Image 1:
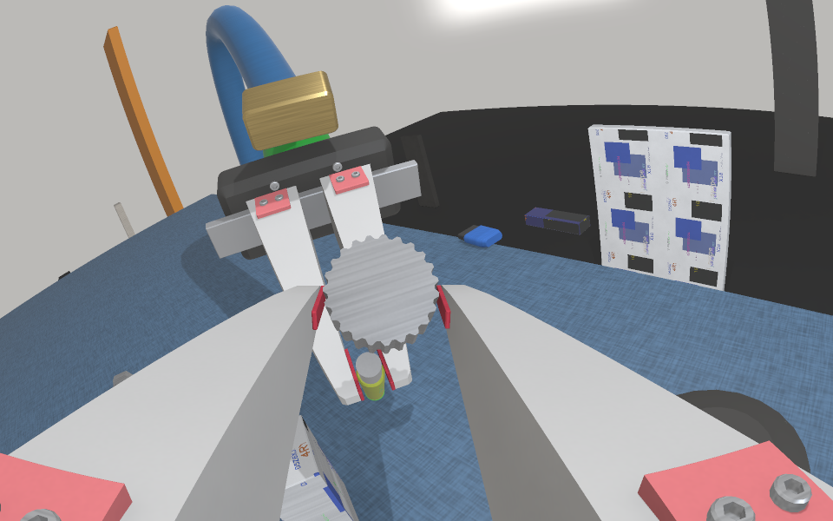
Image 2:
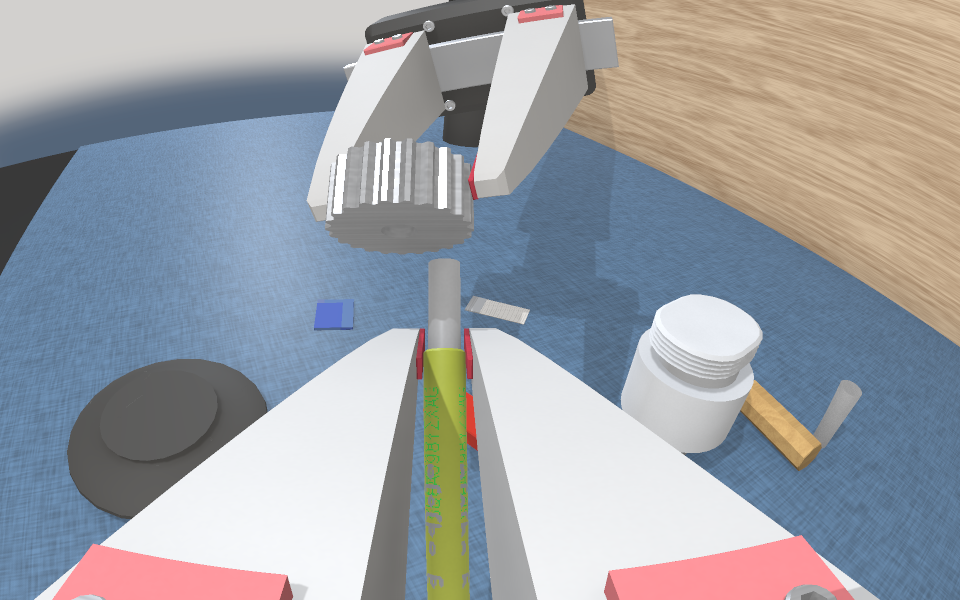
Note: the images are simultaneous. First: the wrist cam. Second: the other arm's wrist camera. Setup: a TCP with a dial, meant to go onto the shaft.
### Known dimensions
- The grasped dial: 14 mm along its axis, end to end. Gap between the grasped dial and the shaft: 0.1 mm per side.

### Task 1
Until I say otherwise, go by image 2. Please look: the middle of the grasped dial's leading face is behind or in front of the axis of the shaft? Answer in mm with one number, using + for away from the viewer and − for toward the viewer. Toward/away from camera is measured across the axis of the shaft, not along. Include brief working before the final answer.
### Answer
Leading end at (399, 231), shaft at (444, 263)
Gap along the axis ≈ 2.0 mm
Pushed straight on, it lands at (398, 239)
Its miss has a component of 22.8 px toward the viewer
Scale that way ≈ 1.36 px/mm
Offset = 22.8 / 1.36 = 16.8 mm
Final answer: -16.8
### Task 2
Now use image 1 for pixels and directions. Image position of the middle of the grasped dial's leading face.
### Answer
(381, 301)
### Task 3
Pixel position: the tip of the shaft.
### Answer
(368, 364)
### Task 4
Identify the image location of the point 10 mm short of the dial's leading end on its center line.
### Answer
(381, 292)
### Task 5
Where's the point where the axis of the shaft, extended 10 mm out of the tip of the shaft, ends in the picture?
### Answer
(367, 360)
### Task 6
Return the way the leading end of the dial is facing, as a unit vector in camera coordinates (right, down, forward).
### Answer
[-0.07, 0.35, 0.93]
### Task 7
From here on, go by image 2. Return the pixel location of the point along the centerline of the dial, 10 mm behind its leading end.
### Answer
(400, 190)
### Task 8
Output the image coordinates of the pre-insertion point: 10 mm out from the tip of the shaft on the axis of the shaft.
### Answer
(444, 226)
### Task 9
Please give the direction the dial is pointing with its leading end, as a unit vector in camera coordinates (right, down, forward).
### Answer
[0.02, 0.97, -0.23]
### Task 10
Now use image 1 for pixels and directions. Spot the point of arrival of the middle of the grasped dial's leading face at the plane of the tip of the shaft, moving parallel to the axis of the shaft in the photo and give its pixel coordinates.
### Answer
(381, 303)
